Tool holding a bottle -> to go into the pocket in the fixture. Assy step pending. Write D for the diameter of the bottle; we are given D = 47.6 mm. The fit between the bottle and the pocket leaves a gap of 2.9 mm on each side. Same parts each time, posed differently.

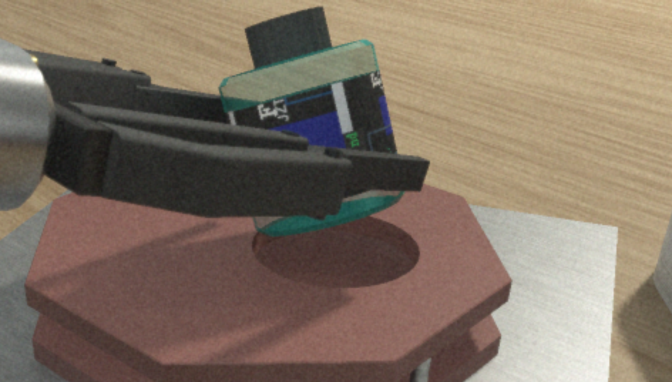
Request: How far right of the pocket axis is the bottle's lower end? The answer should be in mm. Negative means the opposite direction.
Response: -2
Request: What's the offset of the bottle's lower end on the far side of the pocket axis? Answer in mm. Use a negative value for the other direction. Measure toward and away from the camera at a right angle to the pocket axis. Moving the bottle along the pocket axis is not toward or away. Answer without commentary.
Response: -2
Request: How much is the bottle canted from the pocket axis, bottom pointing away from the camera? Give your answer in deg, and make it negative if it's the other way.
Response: -16
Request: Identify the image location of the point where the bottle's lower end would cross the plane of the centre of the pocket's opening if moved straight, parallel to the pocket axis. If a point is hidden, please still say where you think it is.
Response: [328, 249]

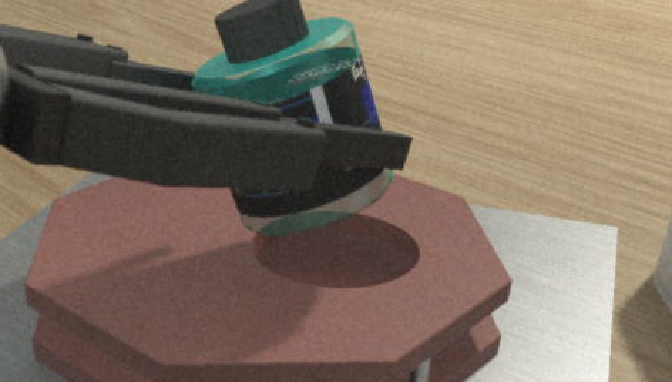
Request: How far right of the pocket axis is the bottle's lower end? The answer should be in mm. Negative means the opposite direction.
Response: -6
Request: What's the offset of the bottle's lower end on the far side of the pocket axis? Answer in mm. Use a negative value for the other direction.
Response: -7
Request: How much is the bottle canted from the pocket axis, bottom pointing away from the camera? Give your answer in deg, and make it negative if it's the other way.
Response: -2
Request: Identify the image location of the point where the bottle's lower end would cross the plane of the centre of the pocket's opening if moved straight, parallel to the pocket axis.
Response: [315, 255]

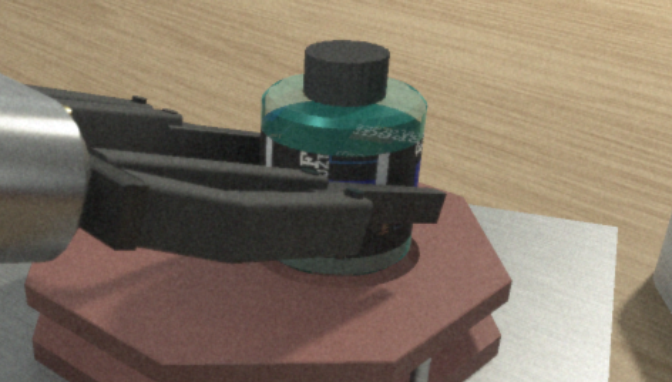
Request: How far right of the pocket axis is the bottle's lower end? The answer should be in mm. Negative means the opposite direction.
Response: -1
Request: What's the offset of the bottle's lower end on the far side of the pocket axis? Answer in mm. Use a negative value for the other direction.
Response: -2
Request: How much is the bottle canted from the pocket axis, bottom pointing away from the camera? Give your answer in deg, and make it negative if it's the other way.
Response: 0
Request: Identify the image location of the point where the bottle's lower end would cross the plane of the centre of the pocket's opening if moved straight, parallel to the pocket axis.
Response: [332, 250]

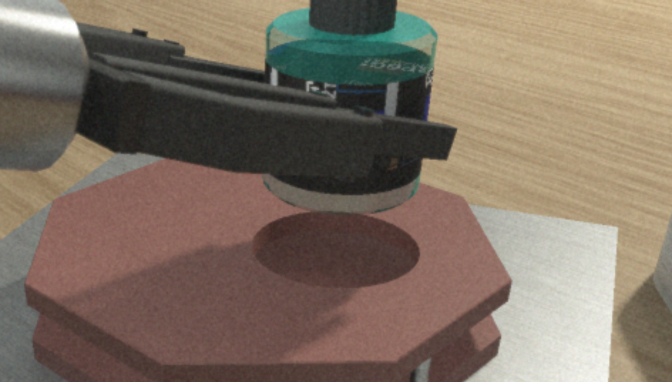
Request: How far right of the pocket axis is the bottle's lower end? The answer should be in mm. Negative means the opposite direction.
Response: 0
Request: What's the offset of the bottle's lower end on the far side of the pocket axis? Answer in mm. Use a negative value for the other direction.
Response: 0
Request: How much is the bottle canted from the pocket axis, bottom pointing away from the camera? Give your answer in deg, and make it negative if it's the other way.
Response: 0
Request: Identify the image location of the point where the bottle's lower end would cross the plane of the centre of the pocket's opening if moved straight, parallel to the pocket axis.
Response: [335, 246]

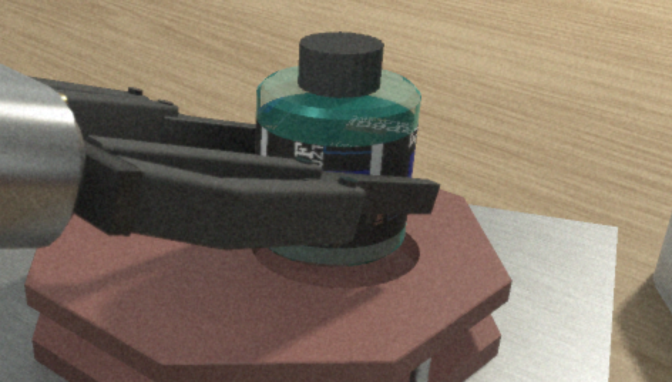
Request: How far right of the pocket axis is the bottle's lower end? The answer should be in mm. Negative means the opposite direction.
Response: -2
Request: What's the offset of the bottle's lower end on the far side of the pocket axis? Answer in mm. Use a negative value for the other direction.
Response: +1
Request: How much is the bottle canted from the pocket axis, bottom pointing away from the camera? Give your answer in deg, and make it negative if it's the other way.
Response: 0
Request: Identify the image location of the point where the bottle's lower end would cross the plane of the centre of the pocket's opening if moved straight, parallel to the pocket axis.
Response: [327, 245]

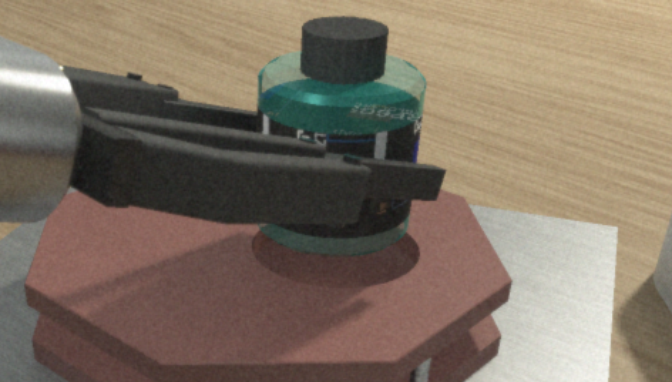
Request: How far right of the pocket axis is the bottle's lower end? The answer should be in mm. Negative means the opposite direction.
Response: -2
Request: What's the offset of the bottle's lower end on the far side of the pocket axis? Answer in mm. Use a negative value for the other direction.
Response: -2
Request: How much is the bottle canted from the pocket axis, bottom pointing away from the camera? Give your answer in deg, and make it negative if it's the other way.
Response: +1
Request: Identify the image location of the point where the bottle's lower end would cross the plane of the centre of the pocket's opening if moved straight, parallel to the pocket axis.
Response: [329, 248]

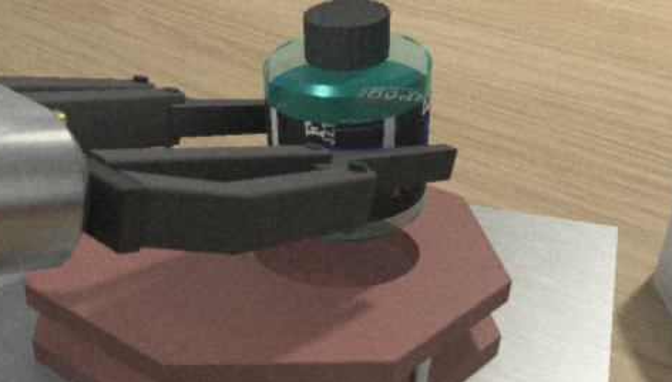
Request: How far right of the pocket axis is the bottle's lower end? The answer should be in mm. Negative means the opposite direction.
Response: +3
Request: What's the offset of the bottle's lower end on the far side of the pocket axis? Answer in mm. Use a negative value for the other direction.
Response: +3
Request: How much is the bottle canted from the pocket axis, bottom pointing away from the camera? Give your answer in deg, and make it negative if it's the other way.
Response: +5
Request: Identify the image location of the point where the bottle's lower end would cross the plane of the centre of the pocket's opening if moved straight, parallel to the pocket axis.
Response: [344, 242]

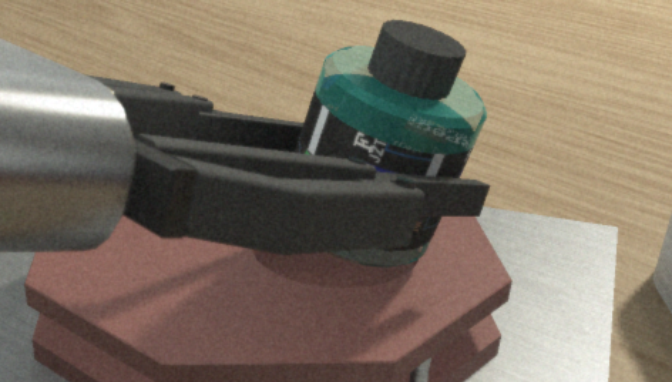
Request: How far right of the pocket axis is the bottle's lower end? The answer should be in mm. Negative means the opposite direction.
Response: +5
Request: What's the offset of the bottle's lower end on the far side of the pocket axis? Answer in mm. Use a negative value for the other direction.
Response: -5
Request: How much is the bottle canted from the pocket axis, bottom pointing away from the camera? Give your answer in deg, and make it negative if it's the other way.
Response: +3
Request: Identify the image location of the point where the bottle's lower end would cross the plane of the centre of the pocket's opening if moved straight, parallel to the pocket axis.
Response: [349, 255]
